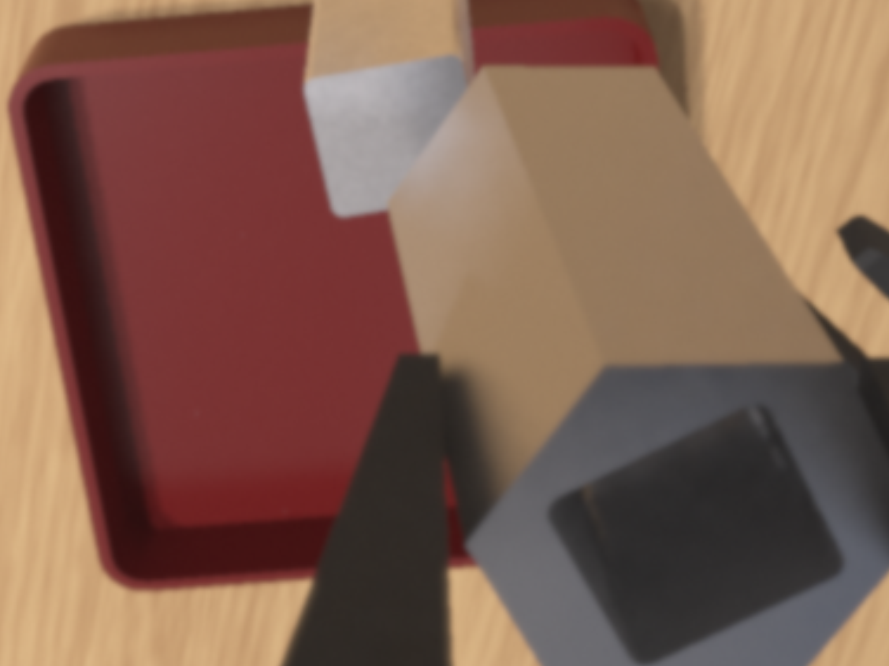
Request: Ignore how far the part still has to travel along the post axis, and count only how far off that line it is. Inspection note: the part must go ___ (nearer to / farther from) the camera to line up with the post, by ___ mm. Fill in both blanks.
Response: Nearer to, 2 mm
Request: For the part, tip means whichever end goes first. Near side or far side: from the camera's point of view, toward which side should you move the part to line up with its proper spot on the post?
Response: Near side
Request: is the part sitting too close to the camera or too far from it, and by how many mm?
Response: too far from the camera, 2 mm
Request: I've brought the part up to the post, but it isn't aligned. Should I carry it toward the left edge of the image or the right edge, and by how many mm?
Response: The left edge, 12 mm
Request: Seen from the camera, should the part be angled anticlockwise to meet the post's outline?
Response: No
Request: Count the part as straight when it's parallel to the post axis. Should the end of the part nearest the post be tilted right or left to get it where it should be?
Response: right
